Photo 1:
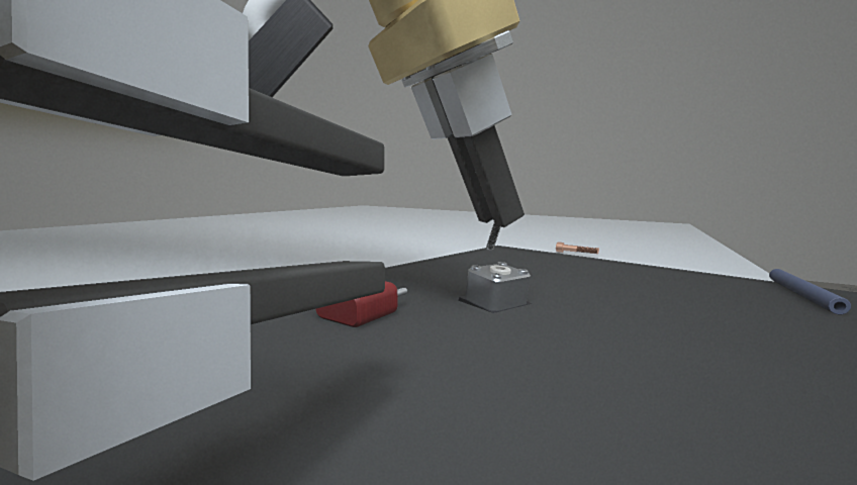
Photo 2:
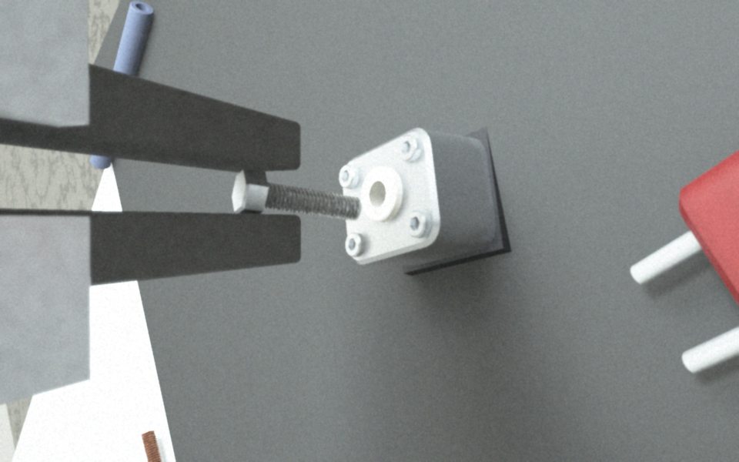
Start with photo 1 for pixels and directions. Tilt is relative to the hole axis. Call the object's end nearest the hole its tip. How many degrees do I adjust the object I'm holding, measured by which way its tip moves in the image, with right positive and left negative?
11°

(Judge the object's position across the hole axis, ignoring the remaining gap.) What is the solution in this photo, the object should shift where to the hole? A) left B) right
B

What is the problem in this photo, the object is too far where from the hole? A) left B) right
A
